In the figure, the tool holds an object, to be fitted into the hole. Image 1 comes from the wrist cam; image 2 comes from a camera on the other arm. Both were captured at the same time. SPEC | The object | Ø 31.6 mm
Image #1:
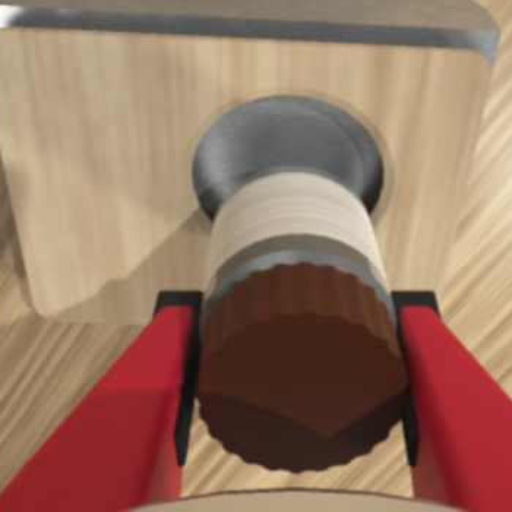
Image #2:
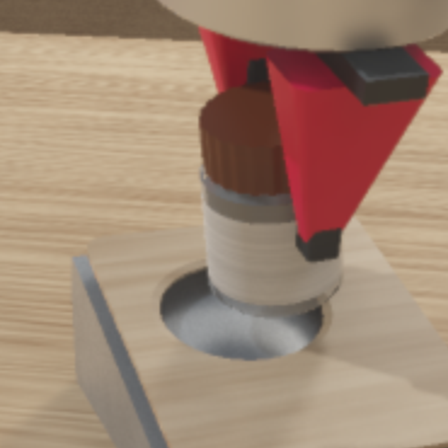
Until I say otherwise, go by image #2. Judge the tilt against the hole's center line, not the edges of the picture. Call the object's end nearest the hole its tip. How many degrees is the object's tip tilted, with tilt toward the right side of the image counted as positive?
8°
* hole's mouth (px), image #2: [242, 306]
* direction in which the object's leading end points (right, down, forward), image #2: [0.03, 0.83, 0.56]
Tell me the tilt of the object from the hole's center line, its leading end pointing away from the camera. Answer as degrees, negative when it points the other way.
1
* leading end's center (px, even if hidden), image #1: [291, 232]
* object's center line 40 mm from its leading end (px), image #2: [268, 135]
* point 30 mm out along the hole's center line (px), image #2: [252, 197]
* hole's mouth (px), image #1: [287, 183]
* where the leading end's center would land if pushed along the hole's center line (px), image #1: [291, 218]
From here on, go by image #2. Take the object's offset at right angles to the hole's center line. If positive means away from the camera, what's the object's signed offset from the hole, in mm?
+4 mm
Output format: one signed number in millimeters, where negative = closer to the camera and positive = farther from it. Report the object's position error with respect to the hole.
4
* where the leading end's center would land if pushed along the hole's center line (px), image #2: [275, 299]
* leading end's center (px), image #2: [276, 283]
